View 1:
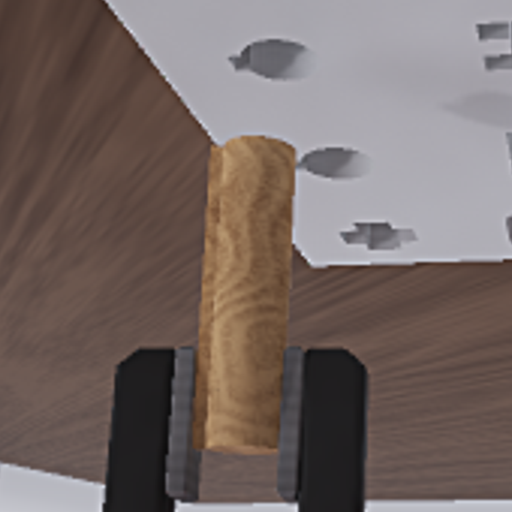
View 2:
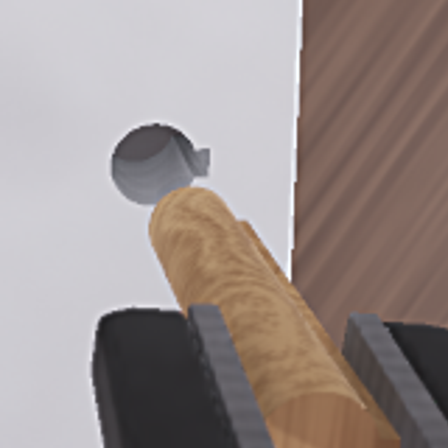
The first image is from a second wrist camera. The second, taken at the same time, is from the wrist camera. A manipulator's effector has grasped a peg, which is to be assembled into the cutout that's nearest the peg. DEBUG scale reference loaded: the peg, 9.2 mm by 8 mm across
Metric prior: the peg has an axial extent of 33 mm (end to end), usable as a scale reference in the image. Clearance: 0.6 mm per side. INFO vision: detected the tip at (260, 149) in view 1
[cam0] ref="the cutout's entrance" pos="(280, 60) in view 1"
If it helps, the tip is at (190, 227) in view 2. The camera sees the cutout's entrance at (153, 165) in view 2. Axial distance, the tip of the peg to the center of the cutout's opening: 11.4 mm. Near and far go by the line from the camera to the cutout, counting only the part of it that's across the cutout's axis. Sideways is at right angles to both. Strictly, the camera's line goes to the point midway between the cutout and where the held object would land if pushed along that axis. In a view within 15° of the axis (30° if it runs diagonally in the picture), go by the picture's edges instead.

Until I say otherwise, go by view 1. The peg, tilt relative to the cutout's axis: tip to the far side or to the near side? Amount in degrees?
near side, 3°

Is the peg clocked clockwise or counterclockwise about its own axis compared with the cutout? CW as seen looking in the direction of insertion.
clockwise

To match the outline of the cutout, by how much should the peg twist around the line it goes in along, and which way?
Anticlockwise, 6°.

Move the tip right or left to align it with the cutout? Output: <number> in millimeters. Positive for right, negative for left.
1.7

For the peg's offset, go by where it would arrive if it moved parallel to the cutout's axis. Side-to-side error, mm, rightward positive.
-1.7 mm

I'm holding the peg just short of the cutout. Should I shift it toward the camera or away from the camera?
I should shift it away from the camera.
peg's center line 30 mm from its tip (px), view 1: (245, 418)
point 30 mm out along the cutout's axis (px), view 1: (266, 313)
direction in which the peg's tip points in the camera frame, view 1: [0.02, -0.99, 0.17]
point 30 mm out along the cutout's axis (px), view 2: (225, 328)
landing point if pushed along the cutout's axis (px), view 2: (167, 175)
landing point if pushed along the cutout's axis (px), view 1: (265, 55)
